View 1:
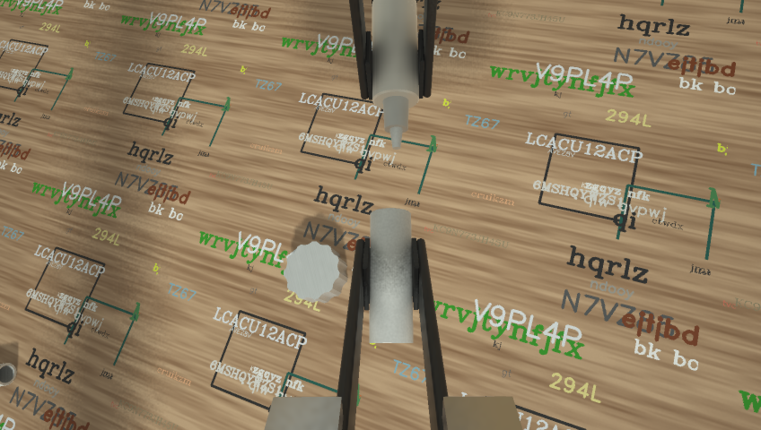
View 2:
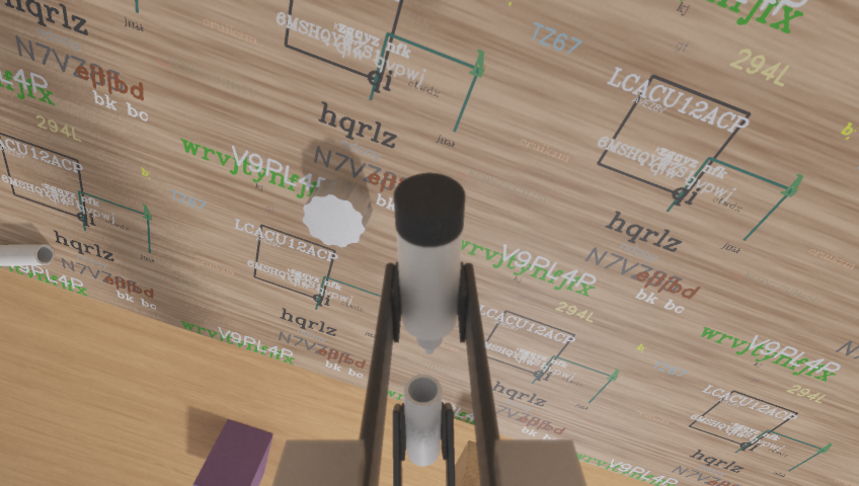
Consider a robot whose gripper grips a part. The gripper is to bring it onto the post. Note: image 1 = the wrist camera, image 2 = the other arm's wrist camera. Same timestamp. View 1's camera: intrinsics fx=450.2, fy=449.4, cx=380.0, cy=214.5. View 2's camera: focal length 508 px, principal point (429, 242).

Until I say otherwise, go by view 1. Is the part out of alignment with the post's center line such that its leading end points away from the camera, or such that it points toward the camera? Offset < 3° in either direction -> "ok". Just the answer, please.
Away

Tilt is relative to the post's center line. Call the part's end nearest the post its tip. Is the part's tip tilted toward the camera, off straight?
No.

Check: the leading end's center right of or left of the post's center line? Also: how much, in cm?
0.2 cm left

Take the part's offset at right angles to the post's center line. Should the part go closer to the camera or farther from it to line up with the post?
Farther

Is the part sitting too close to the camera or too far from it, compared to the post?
Too close

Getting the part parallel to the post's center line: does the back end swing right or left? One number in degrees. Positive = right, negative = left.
0
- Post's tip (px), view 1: (396, 148)
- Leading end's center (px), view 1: (390, 213)
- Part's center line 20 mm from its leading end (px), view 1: (390, 270)
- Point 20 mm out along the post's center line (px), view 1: (397, 201)
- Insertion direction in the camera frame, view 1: [-0.01, -0.98, 0.20]
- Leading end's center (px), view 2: (422, 389)
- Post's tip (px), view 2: (429, 350)
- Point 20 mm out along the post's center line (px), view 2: (429, 381)
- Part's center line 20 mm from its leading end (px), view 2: (423, 419)
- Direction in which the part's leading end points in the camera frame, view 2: [0.00, -0.77, -0.64]
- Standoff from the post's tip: 2.4 cm
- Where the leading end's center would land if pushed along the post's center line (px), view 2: (422, 352)
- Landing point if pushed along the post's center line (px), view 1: (389, 147)
